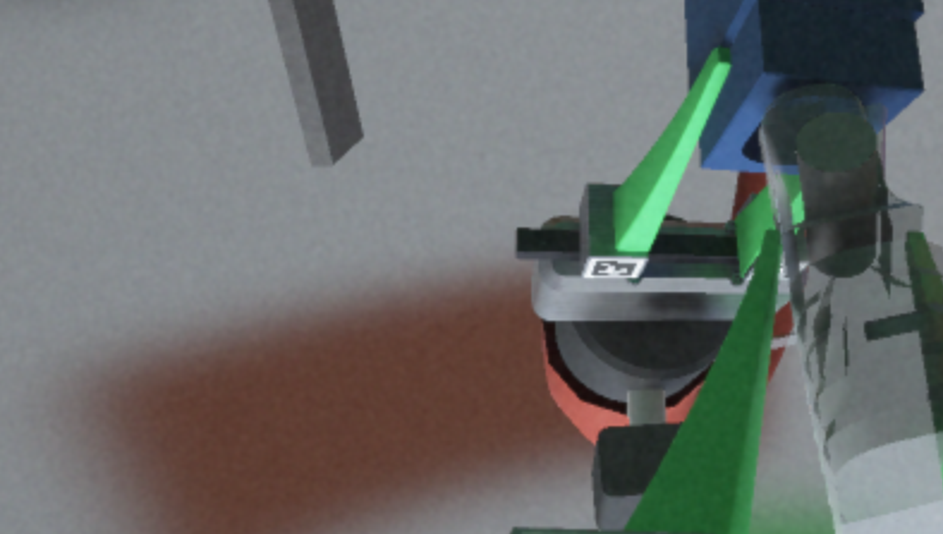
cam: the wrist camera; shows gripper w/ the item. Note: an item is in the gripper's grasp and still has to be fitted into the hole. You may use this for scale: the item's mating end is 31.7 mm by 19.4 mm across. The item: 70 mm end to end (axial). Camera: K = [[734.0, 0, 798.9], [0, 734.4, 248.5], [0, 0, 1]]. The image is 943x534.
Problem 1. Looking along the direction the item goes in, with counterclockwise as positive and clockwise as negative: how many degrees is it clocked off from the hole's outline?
23°

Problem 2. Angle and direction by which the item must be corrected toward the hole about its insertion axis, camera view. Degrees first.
23° clockwise

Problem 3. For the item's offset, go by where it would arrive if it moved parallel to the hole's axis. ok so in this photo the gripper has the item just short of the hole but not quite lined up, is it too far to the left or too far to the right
too far to the right

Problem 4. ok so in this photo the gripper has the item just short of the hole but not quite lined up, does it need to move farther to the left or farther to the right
farther to the left

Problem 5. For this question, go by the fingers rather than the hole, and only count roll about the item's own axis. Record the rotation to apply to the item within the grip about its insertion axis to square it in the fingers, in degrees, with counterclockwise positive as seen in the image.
-4°

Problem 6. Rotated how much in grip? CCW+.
+4°

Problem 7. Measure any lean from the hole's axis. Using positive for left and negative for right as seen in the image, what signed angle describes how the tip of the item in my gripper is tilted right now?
7°

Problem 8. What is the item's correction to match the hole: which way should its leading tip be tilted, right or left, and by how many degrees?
Right, 7 degrees

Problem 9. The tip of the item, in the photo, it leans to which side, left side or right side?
left

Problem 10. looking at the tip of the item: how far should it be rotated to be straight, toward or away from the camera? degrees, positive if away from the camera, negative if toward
-20°

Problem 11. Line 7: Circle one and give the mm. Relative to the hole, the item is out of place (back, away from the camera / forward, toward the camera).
Forward, toward the camera, 9.1 mm

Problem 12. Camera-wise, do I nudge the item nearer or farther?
farther

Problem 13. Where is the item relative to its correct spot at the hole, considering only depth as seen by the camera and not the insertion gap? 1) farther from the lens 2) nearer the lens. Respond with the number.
2
